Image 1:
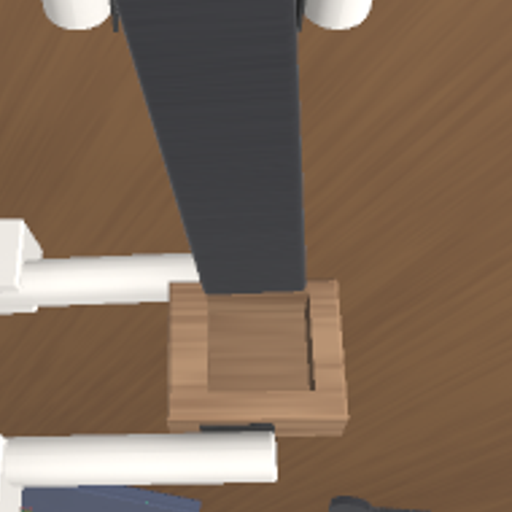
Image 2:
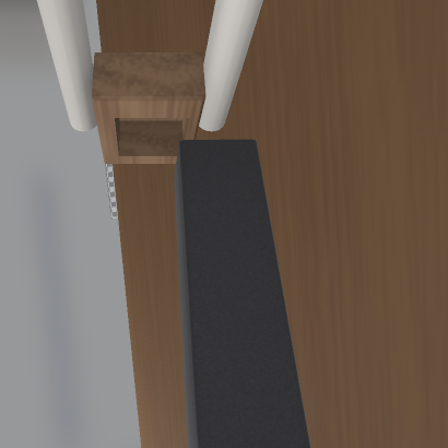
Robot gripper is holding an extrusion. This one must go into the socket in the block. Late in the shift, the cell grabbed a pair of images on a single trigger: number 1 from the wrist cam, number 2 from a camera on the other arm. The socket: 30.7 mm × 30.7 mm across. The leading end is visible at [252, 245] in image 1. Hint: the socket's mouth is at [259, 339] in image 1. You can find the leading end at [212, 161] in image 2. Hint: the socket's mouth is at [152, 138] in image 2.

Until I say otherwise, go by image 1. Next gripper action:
Tilt the extrusion's back end 4 deg right, pivoting on its leading end. Shift the extrusion 3.0 mm right and 24.7 mm to the near side. Then slide it straight in.
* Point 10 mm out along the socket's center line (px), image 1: [260, 328]
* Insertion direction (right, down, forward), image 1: [0.05, 0.48, 0.87]
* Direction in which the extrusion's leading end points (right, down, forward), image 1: [0.12, 0.48, 0.87]
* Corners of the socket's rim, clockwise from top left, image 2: [114, 117], [192, 117], [184, 156], [118, 156]
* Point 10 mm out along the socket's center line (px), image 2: [152, 159]
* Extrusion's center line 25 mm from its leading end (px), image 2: [218, 215]
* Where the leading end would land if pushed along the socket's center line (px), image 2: [210, 137]
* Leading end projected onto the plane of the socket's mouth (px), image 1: [252, 260]

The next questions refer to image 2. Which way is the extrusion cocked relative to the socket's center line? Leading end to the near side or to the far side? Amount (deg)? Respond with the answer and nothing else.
4 deg to the far side

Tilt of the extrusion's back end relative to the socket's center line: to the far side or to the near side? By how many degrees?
4 deg to the near side

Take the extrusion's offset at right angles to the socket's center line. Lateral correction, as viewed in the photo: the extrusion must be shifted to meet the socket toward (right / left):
Left
